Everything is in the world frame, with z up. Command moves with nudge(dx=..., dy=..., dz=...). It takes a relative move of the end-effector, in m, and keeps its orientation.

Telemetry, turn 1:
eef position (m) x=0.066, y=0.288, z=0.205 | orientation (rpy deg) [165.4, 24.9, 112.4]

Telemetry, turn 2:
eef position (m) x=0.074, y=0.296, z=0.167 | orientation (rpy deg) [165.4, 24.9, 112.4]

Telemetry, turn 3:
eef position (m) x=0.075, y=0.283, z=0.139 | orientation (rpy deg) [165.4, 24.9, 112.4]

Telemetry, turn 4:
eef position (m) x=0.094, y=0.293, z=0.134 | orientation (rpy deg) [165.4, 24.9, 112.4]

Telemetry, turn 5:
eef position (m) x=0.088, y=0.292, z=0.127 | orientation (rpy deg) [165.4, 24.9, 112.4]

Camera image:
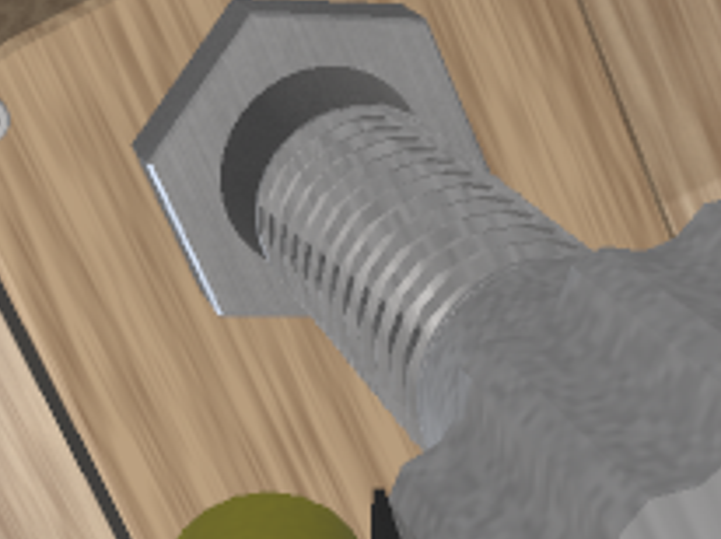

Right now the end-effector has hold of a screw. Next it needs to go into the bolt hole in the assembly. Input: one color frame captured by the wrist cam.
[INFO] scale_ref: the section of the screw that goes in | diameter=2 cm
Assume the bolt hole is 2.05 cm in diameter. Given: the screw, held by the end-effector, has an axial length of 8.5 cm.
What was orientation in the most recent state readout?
[165.4, 24.9, 112.4]

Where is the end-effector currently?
x=0.088, y=0.292, z=0.127

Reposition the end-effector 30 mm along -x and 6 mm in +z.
nudge(dx=-0.030, dy=0.000, dz=0.006)

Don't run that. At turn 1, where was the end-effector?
x=0.066, y=0.288, z=0.205
